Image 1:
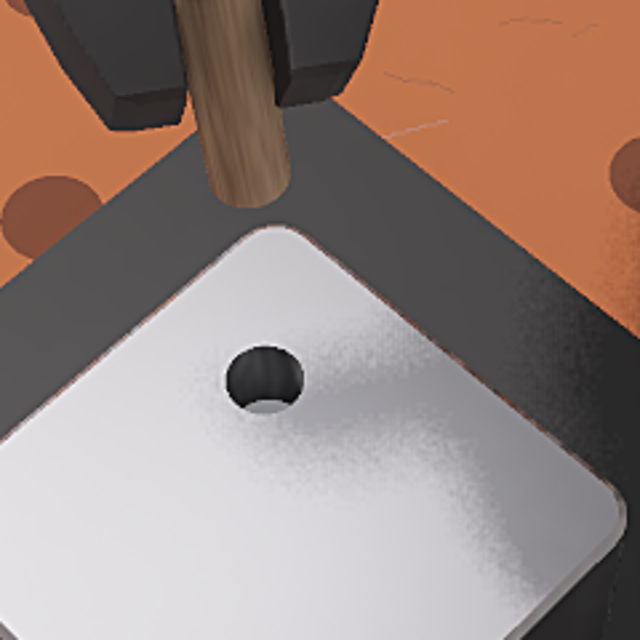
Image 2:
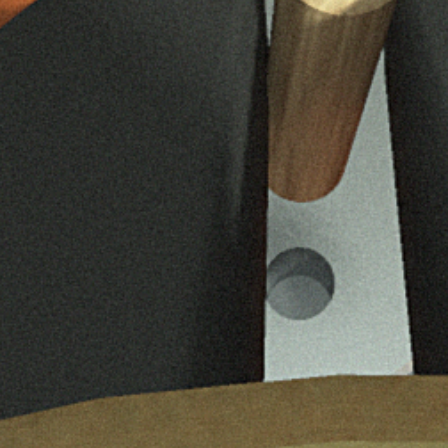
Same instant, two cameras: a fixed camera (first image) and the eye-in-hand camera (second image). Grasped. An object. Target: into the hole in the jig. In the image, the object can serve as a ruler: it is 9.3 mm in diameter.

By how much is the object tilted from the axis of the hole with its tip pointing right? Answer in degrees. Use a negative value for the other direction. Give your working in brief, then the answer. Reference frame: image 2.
Tip at (300, 162)
30 mm back along its center line: (330, 19)
If it were straight, that would be at (302, 17)
The difference has a component of 28.2 px right
At about 12.49 px/mm, that's 28.2 / 12.49 = 2.3 mm
Its upper end leans asin(2.3 / 30) = 4° that way, so its tip points left
=> -4
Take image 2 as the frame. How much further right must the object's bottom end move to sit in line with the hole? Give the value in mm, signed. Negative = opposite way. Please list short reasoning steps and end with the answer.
Tip at (300, 162), hole at (299, 283)
Gap along the axis ≈ 44.7 mm
Pushed straight in, it lands at (299, 284)
Its miss has a component of 0.1 px right
Scale that way ≈ 7.08 px/mm
Offset = 0.1 / 7.08 = 0.0 mm
=> 0.0
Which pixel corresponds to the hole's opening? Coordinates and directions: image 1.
(264, 379)
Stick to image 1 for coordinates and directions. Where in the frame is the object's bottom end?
(250, 178)
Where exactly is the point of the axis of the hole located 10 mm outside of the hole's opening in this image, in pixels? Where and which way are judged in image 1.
(261, 339)
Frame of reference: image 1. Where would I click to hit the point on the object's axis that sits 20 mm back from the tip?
(229, 73)
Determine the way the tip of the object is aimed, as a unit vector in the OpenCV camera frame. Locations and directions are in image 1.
[0.08, 0.56, 0.82]
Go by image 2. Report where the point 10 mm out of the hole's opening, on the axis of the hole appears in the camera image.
(299, 261)
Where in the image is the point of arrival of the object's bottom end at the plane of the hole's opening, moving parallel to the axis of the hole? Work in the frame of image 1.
(264, 378)
